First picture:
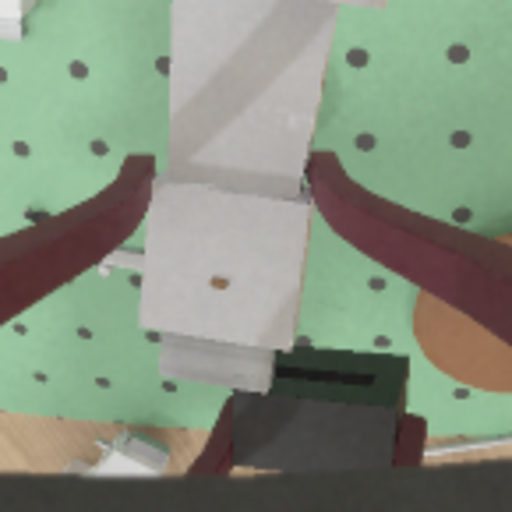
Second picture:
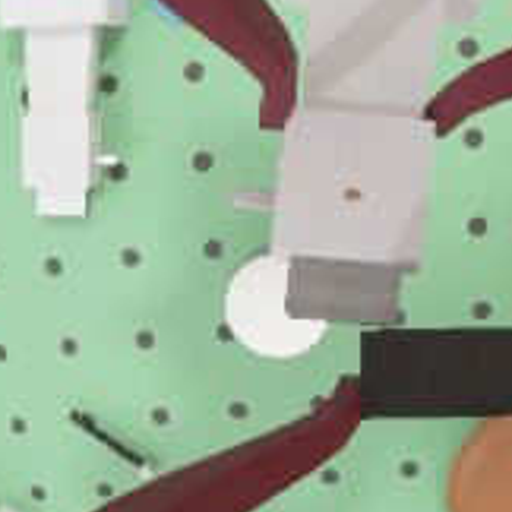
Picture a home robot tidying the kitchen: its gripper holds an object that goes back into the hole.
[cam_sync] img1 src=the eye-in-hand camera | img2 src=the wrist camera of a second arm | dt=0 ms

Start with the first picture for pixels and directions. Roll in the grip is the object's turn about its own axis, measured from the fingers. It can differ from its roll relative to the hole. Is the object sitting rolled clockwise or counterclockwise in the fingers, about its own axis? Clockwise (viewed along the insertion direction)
clockwise
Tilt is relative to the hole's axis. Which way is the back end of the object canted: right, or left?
It's canted right.
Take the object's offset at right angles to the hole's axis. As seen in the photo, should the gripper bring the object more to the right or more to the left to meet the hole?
It should bring it more to the right.
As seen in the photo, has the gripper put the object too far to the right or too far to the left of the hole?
It has put it too far to the left.
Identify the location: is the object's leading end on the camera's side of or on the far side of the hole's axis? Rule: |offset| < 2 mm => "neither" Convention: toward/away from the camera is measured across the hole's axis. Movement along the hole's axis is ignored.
camera's side
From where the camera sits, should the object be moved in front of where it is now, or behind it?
behind
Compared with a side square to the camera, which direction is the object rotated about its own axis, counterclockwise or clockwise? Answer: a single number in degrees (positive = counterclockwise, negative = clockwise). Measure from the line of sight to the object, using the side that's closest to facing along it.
-8
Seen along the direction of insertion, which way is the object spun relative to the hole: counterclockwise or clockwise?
It's spun counterclockwise.
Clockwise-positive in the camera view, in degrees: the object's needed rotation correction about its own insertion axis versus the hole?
7°
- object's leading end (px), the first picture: (215, 379)
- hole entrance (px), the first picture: (320, 375)
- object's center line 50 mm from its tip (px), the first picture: (245, 108)
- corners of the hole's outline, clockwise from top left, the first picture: (271, 364), (376, 375), (372, 386), (264, 375)
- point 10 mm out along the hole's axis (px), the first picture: (321, 327)
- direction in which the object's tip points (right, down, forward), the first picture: [-0.12, 0.99, 0.11]
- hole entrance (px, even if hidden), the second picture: (437, 333)
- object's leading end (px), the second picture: (340, 321)
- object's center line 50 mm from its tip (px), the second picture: (368, 65)
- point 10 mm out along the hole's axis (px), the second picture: (435, 282)
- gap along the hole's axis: 1.6 mm
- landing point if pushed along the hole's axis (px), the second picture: (340, 330)
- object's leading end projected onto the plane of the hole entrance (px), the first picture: (215, 387)
